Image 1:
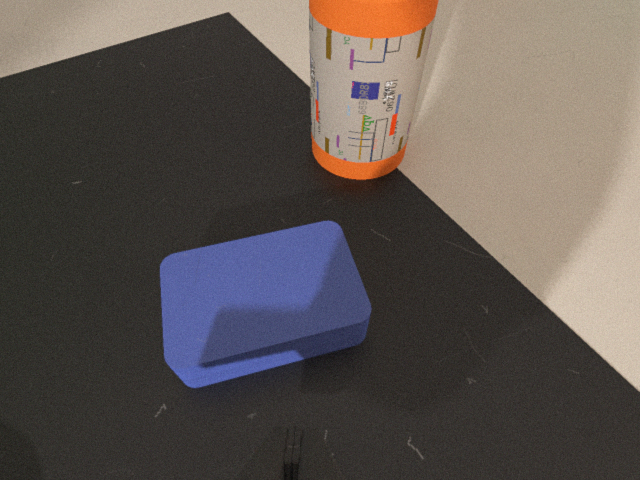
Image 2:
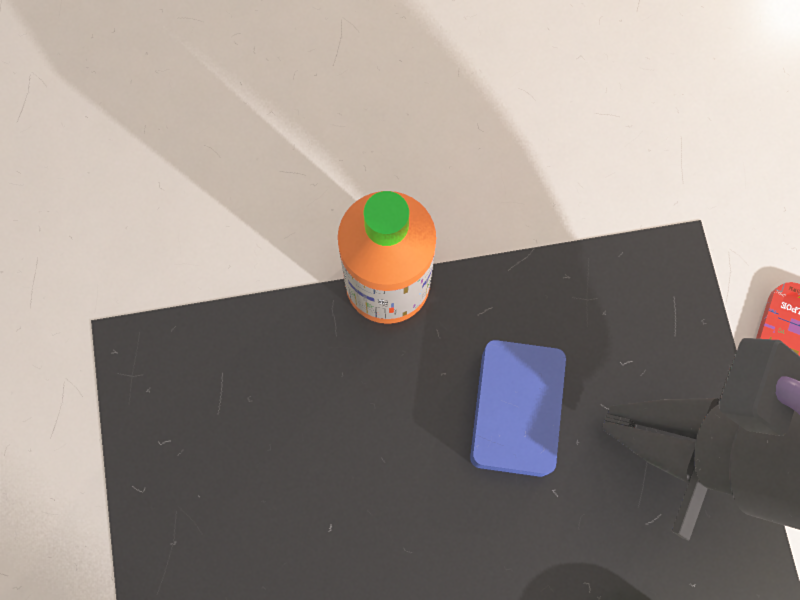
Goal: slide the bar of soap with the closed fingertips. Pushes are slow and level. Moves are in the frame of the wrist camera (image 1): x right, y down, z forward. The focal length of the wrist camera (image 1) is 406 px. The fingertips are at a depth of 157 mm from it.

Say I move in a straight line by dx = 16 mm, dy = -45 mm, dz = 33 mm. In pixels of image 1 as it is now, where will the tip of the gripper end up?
(333, 307)

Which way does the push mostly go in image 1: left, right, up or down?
up

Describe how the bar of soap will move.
It slides, and turns counterclockwise by about 20° (seen from above).

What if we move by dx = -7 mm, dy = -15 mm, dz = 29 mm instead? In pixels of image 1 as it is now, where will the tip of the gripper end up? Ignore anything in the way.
(283, 374)

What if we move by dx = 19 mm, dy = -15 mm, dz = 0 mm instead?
(345, 398)
